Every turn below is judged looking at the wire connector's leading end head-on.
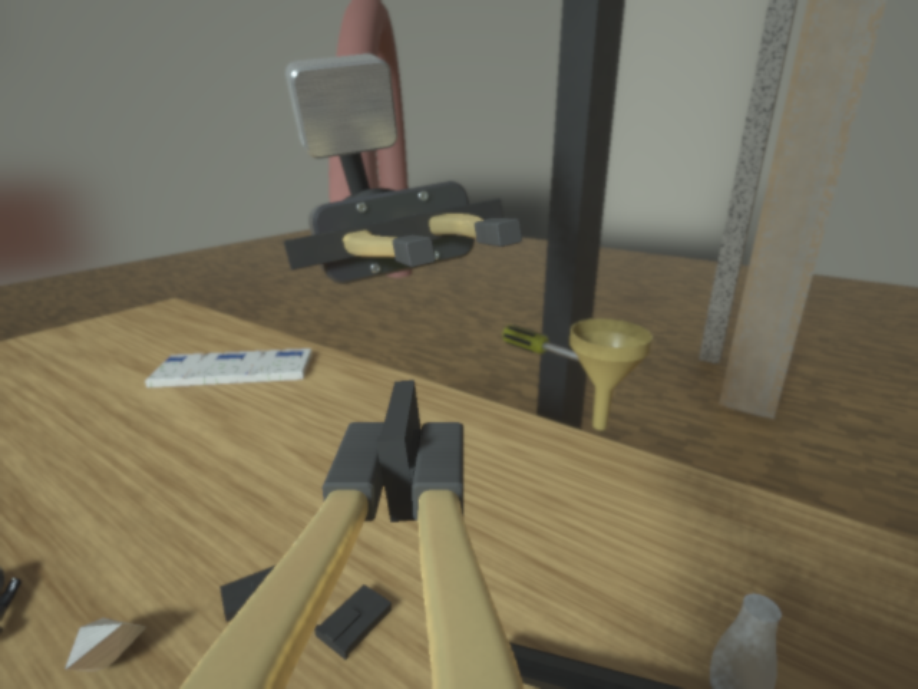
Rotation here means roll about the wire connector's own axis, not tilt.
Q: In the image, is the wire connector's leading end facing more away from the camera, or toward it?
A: away
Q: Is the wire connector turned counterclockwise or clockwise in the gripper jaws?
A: clockwise
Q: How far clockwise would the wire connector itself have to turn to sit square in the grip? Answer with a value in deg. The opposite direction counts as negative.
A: -5
